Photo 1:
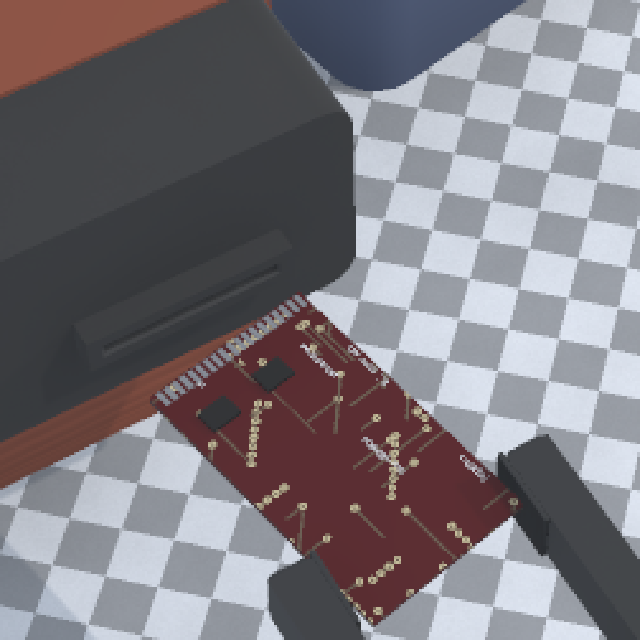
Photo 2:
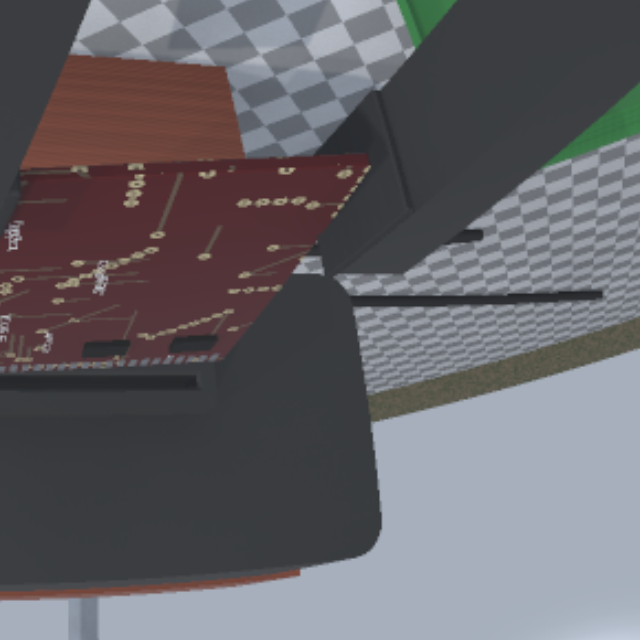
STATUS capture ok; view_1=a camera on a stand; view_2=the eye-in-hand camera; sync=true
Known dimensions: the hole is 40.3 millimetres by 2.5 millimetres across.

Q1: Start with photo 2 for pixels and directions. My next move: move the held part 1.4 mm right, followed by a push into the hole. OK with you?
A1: Not yet. Swing the held part's tail end 11° right, pivoting on its tip. Then make that move, and push it straight in.
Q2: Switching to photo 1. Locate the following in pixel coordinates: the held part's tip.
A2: [224, 345]
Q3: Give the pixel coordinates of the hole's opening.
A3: [192, 309]
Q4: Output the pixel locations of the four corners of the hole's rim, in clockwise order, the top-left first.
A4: [104, 347], [278, 265], [278, 272], [105, 354]
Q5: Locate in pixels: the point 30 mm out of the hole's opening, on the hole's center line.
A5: [263, 415]
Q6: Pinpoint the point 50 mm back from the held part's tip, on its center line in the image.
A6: [386, 503]
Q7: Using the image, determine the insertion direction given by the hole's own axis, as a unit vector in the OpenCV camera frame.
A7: [-0.53, -0.69, 0.49]
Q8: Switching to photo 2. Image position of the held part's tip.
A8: [108, 363]
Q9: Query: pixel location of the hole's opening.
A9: [96, 381]
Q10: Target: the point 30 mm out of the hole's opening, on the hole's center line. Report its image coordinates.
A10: [156, 326]
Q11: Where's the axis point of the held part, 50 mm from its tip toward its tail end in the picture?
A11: [161, 242]
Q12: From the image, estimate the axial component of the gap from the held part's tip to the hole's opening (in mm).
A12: 11.3 mm
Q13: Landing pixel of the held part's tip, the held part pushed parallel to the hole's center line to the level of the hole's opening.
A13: [89, 381]
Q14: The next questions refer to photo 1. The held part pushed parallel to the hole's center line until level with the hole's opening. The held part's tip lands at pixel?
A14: [198, 306]
